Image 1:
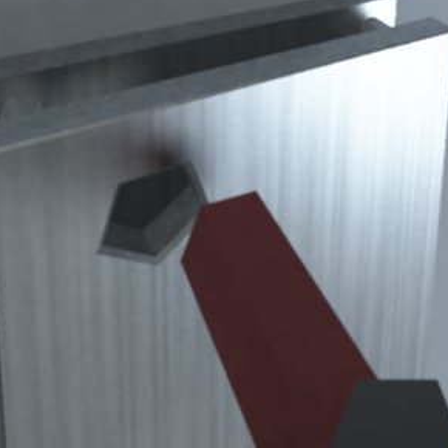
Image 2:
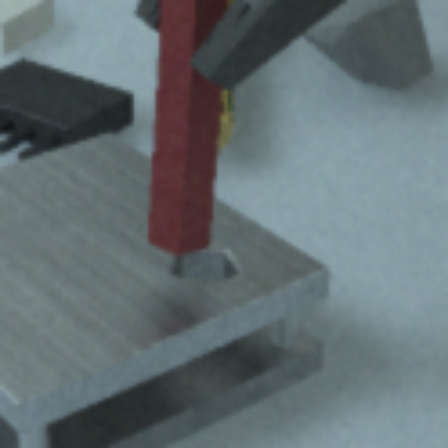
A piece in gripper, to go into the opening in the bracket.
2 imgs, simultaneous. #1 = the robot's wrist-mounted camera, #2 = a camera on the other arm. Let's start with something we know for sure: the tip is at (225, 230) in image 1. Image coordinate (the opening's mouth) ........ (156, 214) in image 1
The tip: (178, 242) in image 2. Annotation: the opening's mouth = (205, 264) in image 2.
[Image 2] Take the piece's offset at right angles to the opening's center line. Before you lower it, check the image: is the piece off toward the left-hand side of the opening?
Yes
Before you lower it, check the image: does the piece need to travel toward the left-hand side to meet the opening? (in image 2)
No
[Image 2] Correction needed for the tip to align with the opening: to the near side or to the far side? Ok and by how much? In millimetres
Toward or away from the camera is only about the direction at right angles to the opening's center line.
4 mm to the far side
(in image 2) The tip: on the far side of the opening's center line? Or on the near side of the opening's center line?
near side
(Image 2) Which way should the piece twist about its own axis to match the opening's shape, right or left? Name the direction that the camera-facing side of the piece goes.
right
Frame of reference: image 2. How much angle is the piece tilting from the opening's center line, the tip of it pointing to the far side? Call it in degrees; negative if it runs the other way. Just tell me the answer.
-1
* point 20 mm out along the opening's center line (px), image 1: (212, 326)
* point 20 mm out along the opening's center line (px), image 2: (206, 171)
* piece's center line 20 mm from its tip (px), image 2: (185, 144)
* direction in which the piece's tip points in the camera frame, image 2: [-0.04, 0.90, 0.44]
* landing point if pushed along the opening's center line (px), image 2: (178, 276)
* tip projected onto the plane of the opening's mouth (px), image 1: (204, 196)
